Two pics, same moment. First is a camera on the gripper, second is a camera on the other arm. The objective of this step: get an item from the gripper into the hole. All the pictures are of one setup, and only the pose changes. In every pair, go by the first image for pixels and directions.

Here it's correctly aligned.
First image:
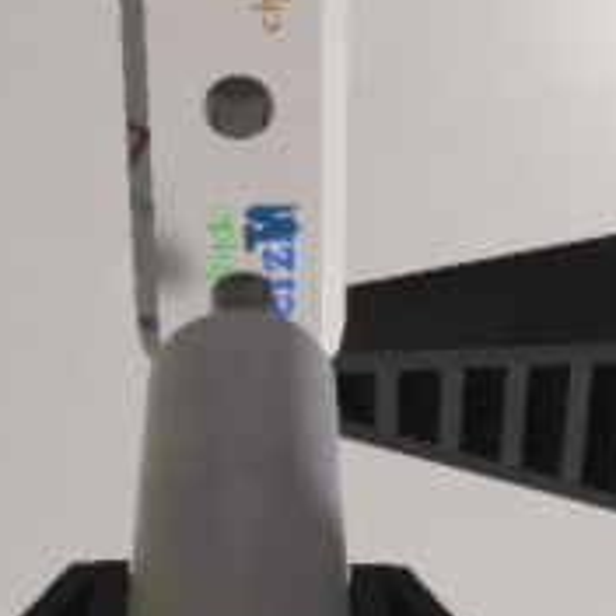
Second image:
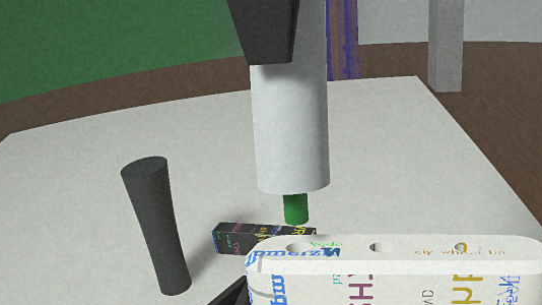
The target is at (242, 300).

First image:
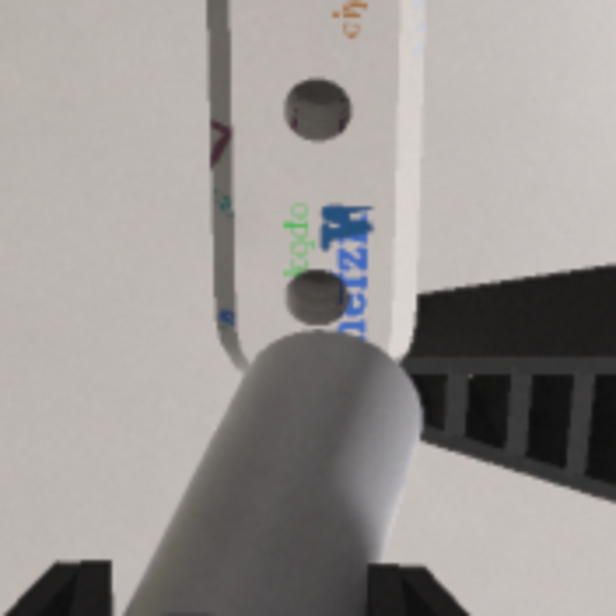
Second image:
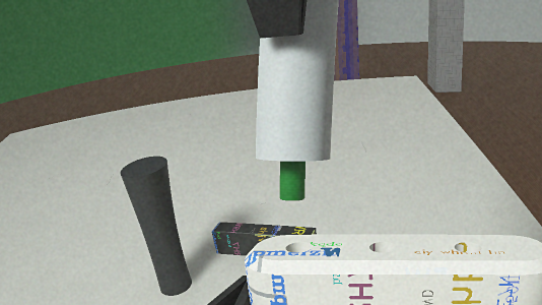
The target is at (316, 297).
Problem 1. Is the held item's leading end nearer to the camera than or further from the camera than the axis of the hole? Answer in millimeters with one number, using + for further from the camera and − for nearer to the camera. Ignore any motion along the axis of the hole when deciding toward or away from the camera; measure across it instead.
0
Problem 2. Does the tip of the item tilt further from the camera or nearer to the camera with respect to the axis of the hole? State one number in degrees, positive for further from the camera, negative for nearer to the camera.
+2.6

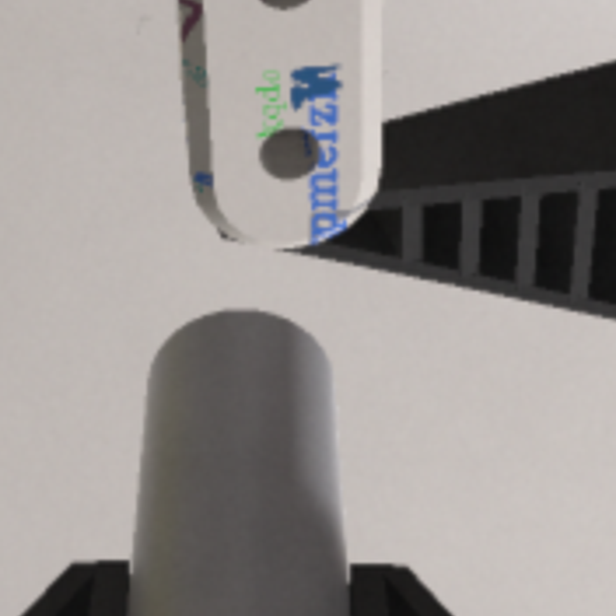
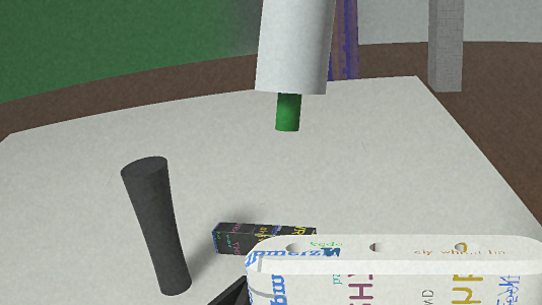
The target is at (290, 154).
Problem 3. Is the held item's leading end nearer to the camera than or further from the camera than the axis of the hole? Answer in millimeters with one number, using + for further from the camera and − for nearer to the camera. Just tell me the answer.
+2
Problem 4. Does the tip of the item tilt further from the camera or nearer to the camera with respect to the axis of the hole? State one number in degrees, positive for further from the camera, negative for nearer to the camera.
+7.1
